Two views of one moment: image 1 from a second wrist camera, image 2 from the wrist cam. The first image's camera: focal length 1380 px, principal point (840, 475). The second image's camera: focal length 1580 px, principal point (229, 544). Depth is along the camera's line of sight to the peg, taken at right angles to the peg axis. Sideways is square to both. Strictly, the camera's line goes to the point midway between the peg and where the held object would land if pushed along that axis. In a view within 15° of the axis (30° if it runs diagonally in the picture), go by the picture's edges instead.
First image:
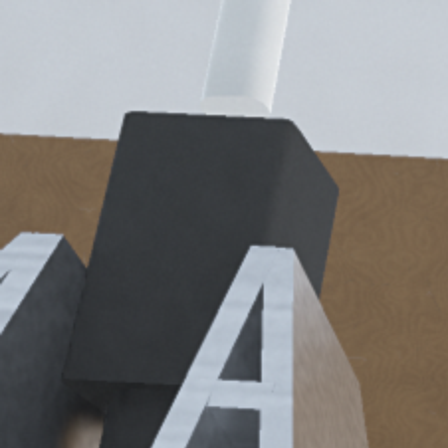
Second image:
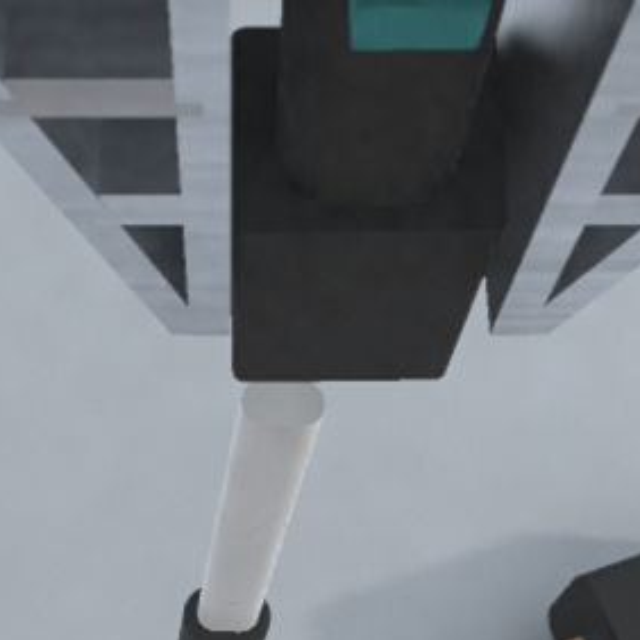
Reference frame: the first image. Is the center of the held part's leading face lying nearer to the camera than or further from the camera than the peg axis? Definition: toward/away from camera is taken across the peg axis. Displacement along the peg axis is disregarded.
nearer
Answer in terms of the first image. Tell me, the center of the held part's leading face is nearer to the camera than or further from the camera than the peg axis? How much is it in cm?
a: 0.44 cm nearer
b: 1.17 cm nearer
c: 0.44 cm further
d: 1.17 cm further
a
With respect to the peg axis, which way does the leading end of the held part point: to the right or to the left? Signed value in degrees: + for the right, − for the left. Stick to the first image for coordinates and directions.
1
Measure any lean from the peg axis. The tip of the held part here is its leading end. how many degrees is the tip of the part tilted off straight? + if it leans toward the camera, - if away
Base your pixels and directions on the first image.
+9°
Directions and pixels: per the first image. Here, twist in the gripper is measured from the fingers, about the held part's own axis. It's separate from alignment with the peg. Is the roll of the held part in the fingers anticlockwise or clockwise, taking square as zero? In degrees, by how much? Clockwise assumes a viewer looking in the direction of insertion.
anticlockwise, 1°
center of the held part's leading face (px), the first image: (237, 150)
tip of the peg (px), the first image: (235, 109)
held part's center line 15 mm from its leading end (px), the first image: (200, 326)
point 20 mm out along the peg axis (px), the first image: (195, 316)
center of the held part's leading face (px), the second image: (336, 298)
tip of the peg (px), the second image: (283, 402)
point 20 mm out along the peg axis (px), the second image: (326, 235)
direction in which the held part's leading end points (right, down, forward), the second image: [0.00, 0.23, 0.97]
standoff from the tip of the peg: 0.71 cm
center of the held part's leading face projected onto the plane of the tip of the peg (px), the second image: (320, 353)
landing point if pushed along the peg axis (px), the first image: (250, 79)
